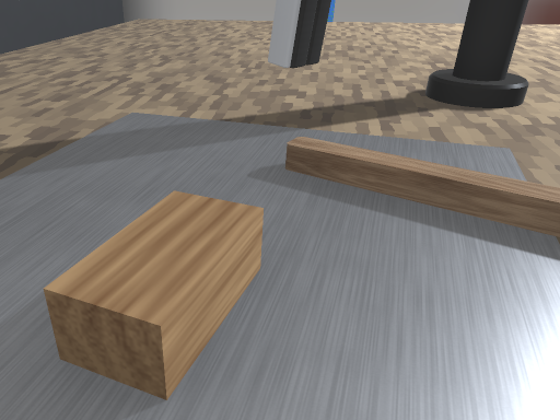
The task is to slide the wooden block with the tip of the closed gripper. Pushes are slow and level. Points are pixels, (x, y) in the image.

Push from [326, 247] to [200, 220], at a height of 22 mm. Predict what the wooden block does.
It slides, and turns counterclockwise by about 35° (seen from above).
